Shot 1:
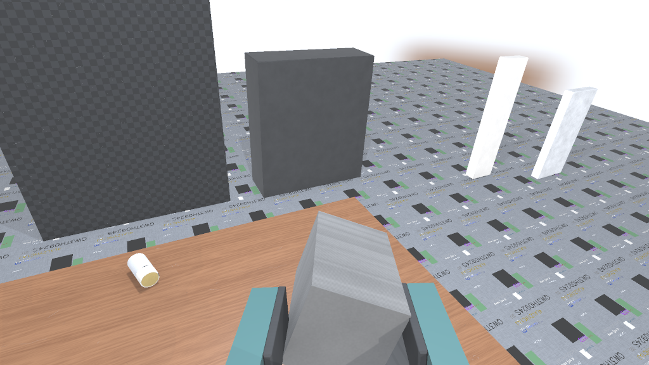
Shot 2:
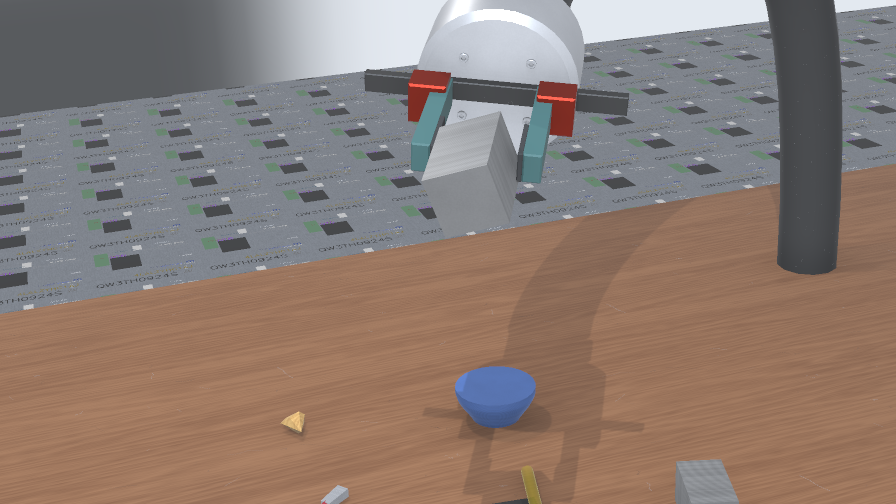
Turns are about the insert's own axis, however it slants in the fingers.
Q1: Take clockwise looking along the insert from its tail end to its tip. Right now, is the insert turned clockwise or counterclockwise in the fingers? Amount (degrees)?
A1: 22° clockwise
